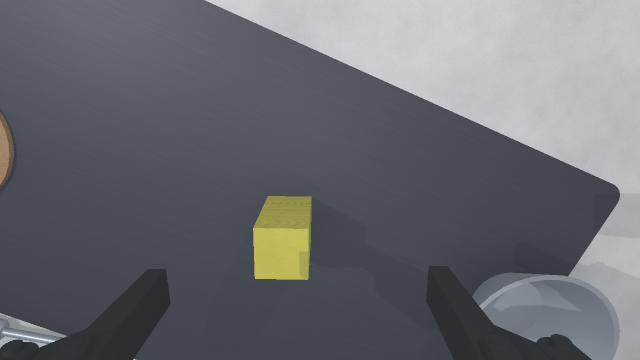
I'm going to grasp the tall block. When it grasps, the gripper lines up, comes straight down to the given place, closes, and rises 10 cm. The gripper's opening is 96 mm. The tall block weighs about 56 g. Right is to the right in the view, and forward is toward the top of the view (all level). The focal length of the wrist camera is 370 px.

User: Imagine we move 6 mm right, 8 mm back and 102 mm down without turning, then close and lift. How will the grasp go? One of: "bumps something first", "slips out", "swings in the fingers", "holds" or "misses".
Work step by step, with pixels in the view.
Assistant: Open fingertips: (241, 211) and (391, 209)
Their height above the table: 34 mm
Way in: clear.
The fingers overlap it by 27 mm from their tips.
They meet a corner or a slope.
That's too steep for friction to hold.
Answer: slips out

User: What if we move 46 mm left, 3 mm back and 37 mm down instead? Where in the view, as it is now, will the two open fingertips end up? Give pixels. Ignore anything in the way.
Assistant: (103, 249) and (306, 247)

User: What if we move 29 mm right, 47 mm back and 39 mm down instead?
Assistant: (265, 328) and (455, 326)
